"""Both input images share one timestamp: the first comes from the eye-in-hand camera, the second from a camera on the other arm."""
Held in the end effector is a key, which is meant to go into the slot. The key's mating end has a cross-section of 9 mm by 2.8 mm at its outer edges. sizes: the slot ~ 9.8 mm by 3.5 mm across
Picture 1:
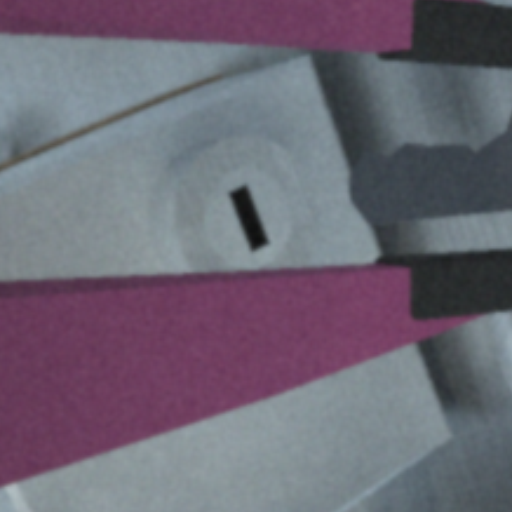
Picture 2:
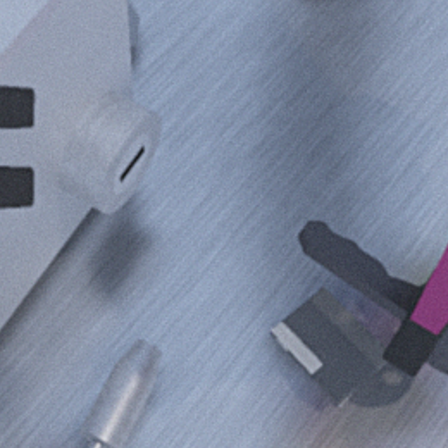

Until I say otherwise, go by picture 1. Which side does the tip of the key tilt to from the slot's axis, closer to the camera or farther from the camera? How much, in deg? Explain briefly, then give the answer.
If it were straight, the key would be seen about 31° from end-on
It's seen about 43° from end-on
Its back end leans 43 - 31 = 12° farther from the camera, so its tip points closer to the camera
Answer: 12° closer

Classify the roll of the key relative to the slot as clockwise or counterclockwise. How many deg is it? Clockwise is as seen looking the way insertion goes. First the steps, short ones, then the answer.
Across its tip, its midline runs from (356, 177) to (358, 200)
Matched to the slot, that would run from (353, 178) to (360, 199)
So it's rolled about 22° clockwise
Answer: 22° clockwise

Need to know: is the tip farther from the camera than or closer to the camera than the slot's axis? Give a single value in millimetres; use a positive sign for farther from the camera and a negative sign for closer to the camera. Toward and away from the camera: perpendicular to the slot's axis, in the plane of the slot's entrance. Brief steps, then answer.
Picture 1: tip at (357, 189), slot at (248, 218)
Picture 2: tip at (302, 228), slot at (132, 163)
Let g be the gap along the axis, d the offset away from picture 1's camera, and s the offset downward in picture 1
s ≈ -2.9 mm
In picture 1 it looks 13.5 mm out along the axis: 0.44 g + 0.9 d + 0.02 s = 13.5
In picture 2 it looks 36.9 mm out along the axis: 0.95 g + 0.22 d - 0.22 s = 36.9
Solving: g = 39.1 mm, d = -4.1 mm
Answer: -4.1
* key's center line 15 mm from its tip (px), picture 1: (446, 177)
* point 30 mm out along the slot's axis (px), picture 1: (349, 212)
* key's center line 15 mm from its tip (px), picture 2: (364, 270)
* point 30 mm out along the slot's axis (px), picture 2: (252, 228)
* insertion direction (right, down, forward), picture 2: [-0.84, -0.45, 0.30]
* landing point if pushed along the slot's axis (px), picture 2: (141, 143)
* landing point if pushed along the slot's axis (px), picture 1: (223, 200)
